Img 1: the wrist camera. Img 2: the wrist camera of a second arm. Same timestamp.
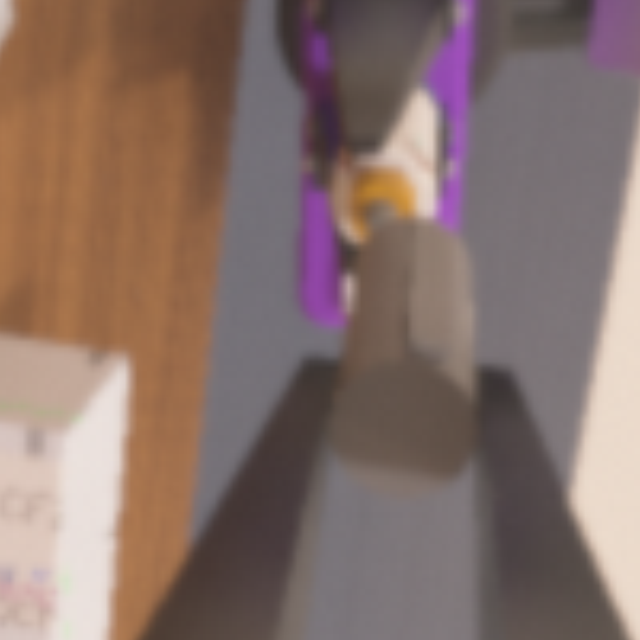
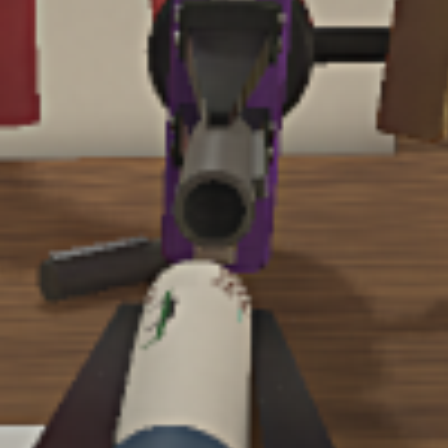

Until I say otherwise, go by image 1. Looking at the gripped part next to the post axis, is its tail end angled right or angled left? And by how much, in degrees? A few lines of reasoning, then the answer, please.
Leading end at (412, 269)
50 mm back along its center line: (404, 404)
If it were straight, that would be at (404, 404)
The difference has a component of 0.0 px right
At about 9.01 px/mm, that's 0.0 / 9.01 = 0.0 mm
Its tail end leans asin(0.0 / 50) = 0° that way
Answer: 0°
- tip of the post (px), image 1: (378, 226)
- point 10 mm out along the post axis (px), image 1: (376, 244)
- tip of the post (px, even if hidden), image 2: (201, 278)
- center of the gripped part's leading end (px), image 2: (214, 210)
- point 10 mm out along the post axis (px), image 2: (204, 261)
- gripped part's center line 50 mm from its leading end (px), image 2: (221, 152)
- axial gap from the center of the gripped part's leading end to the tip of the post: 24.5 mm
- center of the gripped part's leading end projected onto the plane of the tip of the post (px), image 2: (209, 248)
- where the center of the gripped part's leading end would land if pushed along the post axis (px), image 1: (415, 222)
